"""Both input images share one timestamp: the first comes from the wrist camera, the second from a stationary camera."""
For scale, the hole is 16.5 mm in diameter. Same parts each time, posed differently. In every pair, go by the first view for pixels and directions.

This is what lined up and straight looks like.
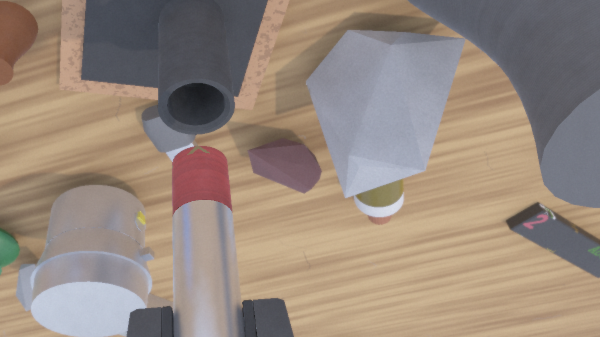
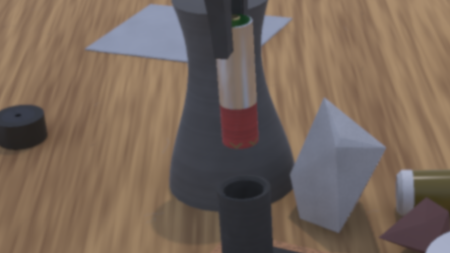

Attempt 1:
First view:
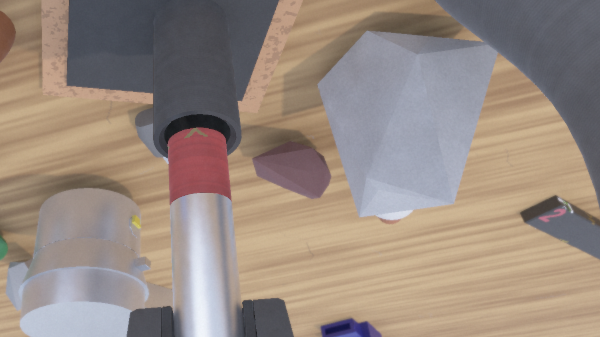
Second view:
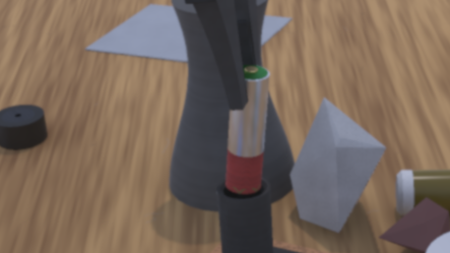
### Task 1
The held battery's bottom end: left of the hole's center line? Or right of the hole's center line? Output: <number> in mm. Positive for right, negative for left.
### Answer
-0.3
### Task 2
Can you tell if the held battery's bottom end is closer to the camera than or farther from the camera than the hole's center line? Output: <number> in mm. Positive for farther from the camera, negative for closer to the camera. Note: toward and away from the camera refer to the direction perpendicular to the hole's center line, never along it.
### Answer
0.0
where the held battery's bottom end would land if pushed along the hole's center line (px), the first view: [196, 138]
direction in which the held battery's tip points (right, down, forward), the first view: [-0.07, -0.83, 0.55]

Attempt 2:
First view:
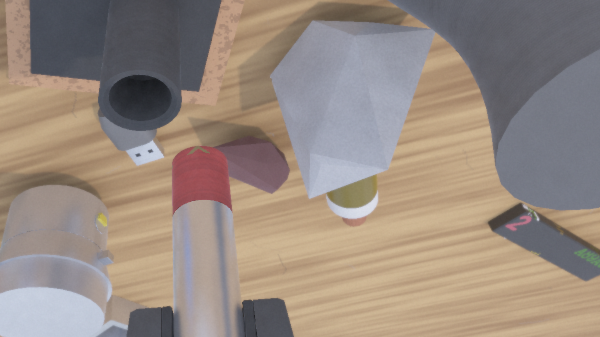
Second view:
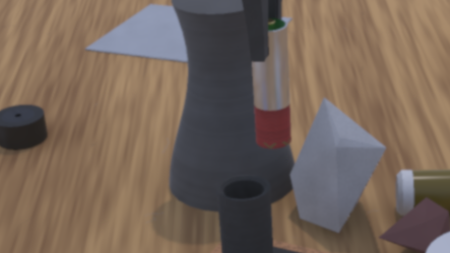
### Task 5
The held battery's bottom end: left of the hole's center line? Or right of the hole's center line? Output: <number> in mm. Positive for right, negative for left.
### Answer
15.2
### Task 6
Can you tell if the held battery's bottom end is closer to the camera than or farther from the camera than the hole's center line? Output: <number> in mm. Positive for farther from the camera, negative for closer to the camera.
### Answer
8.6
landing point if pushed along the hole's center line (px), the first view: [197, 124]
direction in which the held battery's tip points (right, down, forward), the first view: [-0.05, -0.69, 0.72]

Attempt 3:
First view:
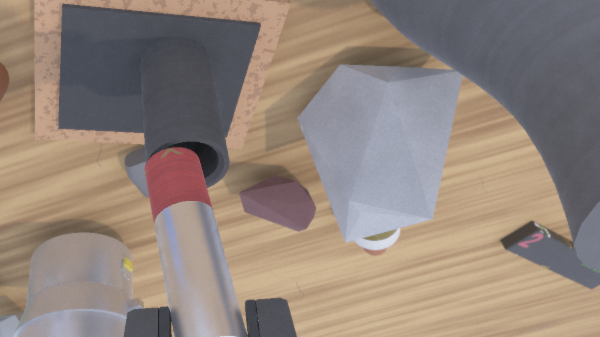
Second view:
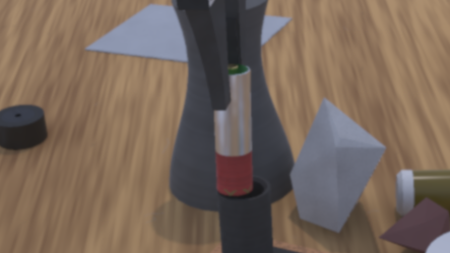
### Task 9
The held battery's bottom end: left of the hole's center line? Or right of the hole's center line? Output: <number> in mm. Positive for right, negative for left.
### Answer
-4.1
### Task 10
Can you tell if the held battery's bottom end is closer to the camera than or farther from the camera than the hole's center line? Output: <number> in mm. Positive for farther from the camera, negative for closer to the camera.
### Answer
-2.5
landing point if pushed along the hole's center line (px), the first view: [171, 162]
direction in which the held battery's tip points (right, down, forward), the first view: [-0.21, -0.68, 0.70]
